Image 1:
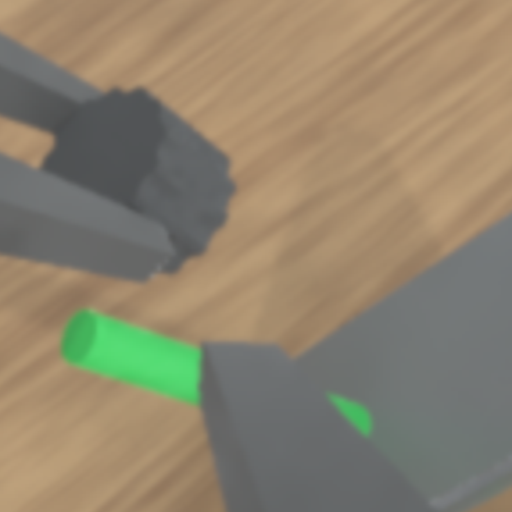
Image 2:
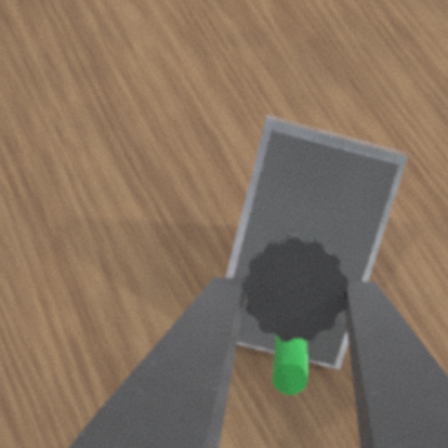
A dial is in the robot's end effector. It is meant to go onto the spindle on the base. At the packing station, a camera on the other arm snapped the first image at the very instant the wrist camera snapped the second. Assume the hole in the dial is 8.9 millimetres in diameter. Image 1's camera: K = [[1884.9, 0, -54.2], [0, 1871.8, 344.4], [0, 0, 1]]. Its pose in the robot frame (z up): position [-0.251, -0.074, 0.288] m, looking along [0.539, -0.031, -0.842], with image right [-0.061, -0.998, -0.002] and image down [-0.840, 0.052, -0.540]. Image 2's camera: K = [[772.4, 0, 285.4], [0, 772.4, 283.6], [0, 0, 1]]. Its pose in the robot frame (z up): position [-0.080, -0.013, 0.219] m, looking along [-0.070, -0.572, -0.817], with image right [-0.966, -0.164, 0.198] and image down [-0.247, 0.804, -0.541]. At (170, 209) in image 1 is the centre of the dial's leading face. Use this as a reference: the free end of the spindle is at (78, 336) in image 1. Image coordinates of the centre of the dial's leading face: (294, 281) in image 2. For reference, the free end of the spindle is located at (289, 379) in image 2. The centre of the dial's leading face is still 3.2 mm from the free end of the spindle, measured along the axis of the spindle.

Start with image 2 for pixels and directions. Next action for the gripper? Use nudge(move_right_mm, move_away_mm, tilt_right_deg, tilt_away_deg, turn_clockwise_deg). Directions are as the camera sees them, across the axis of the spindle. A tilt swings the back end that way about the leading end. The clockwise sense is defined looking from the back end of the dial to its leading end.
nudge(-0.4, 26.5, -1, 14, 0)
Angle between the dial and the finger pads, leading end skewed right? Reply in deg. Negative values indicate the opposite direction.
-1
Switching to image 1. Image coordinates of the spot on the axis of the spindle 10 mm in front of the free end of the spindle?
(24, 318)
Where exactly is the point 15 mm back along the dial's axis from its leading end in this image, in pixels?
(105, 159)
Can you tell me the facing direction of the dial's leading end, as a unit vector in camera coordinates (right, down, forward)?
[0.66, 0.41, 0.63]
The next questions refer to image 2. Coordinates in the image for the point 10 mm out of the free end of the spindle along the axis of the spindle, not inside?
(289, 399)
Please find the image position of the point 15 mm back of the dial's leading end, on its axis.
(295, 289)
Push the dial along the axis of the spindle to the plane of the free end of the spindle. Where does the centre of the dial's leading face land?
(295, 277)
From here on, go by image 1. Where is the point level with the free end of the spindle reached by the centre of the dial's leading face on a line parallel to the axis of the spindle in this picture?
(187, 216)
